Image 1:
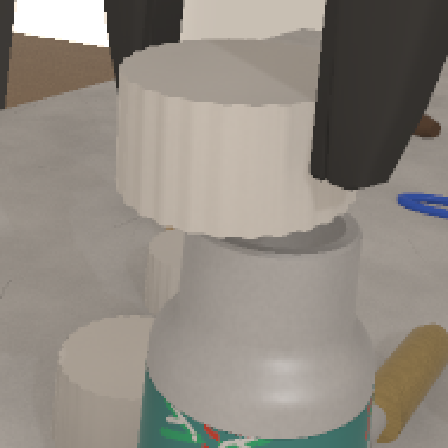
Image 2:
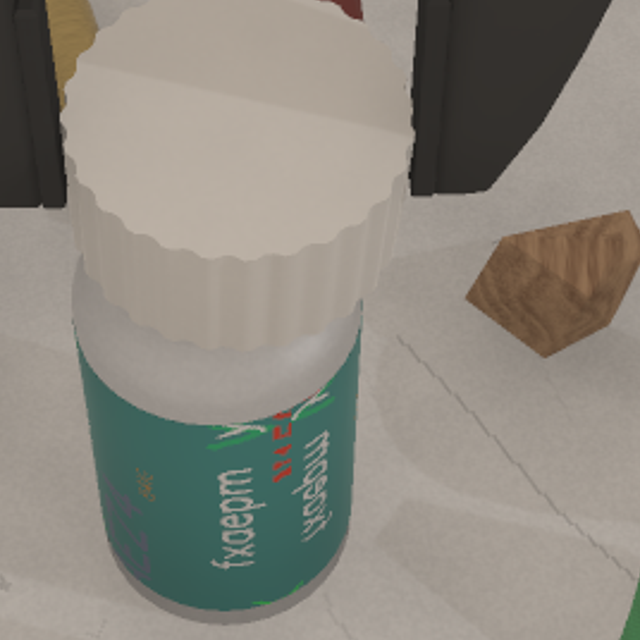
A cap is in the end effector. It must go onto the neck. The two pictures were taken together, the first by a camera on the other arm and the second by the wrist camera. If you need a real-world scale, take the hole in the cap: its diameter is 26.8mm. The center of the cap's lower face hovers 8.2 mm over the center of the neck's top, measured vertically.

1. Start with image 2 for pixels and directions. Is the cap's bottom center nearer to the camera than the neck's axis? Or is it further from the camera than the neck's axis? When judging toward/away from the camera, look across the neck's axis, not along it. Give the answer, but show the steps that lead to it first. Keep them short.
Image 2: bottom at (235, 207), neck at (212, 180)
Image 1: bottom at (237, 178), neck at (274, 217)
Let g be the gap along the axis, d the offset away from image 2's camera, and s the offset to the right in image 2
s ≈ 2.3 mm
In image 2 it looks -2.8 mm out along the axis: 0.66 g + 0.75 d - 0.01 s = -2.8
In image 1 it looks 4.3 mm out along the axis: 0.94 g + 0.26 d - 0.23 s = 4.3
Solving: g = 8.1 mm, d = -10.9 mm
So: nearer
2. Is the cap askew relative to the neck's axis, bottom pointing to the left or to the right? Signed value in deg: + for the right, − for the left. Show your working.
Bottom at (235, 207)
10 mm back along its center line: (237, 147)
If it were straight, that would be at (233, 138)
The difference has a component of 3.6 px to the right
At about 10.64 px/mm, that's 3.6 / 10.64 = 0.3 mm
Its back end leans asin(0.3 / 10) = 2° that way, so its bottom points to the left
So: -2
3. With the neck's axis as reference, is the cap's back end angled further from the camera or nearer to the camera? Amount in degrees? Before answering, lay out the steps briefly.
If it were straight, the cap would be seen about 41° from end-on
It's seen about 35° from end-on
Its back end leans 41 - 35 = 6° nearer to the camera, so its bottom points further from the camera
So: 6° nearer
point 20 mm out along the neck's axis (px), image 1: (287, 82)
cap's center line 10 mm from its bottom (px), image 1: (240, 106)
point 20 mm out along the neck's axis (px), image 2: (205, 45)
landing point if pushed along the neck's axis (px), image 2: (237, 259)
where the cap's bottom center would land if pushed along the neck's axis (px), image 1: (231, 239)
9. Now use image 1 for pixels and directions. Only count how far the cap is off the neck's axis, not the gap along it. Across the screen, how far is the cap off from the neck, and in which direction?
5.8 mm to the left
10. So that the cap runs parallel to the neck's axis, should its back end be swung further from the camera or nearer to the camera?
further
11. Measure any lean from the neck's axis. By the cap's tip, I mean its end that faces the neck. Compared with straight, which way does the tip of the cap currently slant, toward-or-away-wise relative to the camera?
Away from the camera
